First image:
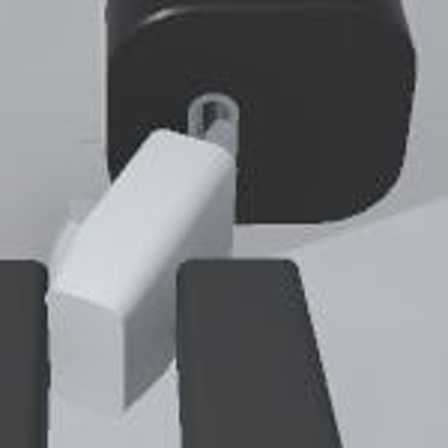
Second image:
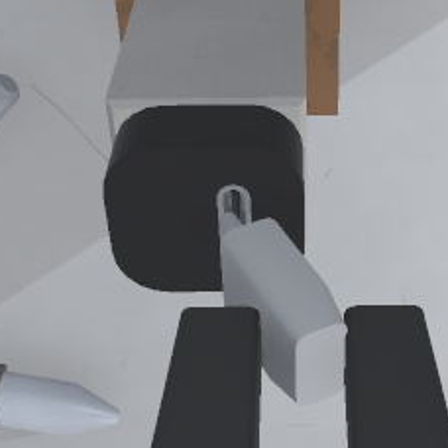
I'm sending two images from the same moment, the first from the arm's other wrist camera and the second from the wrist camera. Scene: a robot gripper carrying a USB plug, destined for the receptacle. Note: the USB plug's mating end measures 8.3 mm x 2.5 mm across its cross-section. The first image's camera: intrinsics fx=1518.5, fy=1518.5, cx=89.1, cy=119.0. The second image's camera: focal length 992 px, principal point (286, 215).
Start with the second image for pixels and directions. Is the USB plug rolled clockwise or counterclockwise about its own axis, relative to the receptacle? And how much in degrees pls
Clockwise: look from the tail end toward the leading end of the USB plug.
0°
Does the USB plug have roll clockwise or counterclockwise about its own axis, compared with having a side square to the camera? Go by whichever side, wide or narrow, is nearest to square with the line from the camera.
Clockwise
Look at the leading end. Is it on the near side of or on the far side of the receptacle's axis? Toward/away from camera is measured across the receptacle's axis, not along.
Far side
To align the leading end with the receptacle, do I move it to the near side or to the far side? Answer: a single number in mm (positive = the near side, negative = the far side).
+1
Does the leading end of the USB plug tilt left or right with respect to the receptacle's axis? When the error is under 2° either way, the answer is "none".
Left
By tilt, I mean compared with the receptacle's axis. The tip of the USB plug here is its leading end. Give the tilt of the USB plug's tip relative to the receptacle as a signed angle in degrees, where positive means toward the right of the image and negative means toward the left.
-27°
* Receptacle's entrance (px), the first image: (212, 138)
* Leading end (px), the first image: (224, 155)
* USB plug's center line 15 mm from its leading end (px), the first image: (153, 257)
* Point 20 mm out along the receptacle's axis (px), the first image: (226, 293)
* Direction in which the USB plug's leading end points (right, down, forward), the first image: [0.45, -0.55, 0.70]
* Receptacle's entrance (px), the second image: (234, 215)
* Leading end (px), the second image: (227, 235)
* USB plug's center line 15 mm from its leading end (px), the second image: (275, 301)
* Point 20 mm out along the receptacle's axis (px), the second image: (226, 313)
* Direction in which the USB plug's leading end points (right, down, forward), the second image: [-0.44, -0.55, 0.71]
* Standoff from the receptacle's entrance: 3 mm
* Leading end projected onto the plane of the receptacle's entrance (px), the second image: (228, 220)
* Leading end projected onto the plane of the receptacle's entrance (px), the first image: (222, 131)
